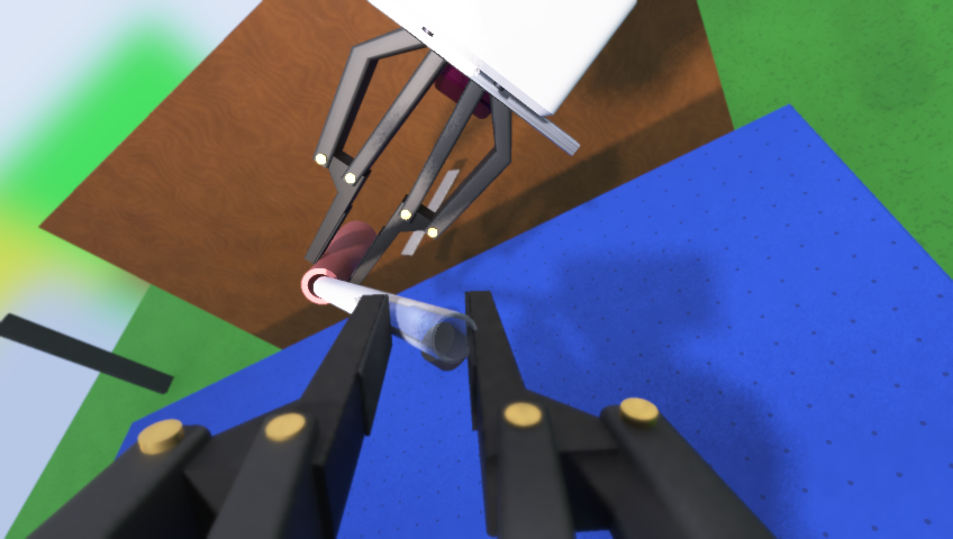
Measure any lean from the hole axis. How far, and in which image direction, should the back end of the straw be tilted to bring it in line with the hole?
25° to the left

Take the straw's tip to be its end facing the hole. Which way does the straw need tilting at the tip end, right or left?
Right

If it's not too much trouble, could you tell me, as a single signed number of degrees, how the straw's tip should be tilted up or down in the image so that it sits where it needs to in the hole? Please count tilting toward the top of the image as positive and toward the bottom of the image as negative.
+13°

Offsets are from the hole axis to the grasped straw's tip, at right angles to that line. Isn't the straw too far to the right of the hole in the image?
Yes

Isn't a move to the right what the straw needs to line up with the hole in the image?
No

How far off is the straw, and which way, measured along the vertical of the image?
4.0 mm toward the top

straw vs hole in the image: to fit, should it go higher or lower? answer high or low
low
